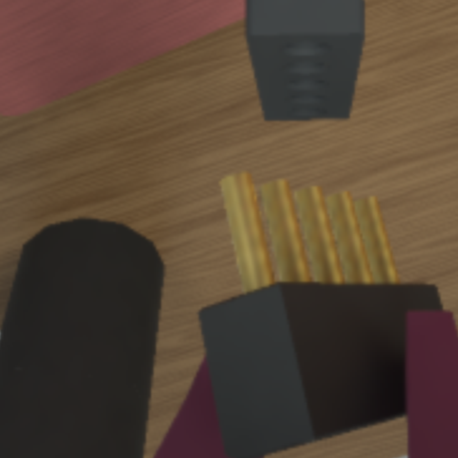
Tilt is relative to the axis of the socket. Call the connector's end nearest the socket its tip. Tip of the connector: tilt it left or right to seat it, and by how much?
Right by 13°
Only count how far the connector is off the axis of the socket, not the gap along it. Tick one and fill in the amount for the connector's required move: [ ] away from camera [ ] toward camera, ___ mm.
Toward camera, 9 mm
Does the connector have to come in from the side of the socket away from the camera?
Yes
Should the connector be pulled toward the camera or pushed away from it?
pulled
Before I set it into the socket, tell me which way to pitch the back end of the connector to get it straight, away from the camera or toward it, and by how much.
Away from the camera by 6°
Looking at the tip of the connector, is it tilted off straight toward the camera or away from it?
Away
